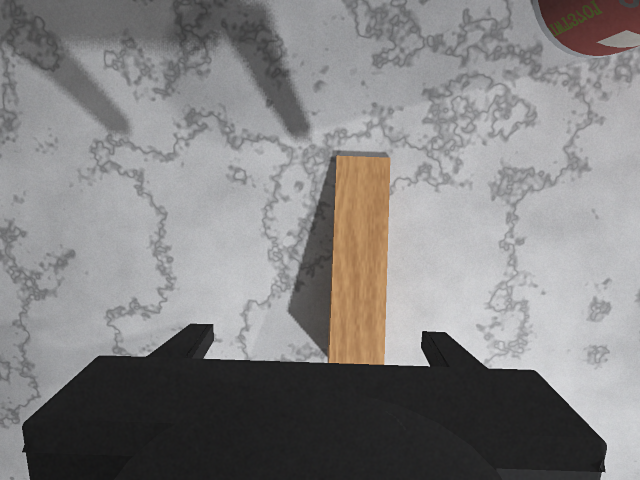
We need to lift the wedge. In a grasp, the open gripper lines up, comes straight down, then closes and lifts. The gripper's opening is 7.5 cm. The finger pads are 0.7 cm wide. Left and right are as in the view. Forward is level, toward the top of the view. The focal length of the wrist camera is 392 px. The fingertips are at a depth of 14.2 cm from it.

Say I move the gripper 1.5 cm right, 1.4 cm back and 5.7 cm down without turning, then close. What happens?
It's held firmly, and lifts cleanly.

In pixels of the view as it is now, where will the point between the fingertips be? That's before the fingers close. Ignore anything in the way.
(348, 310)
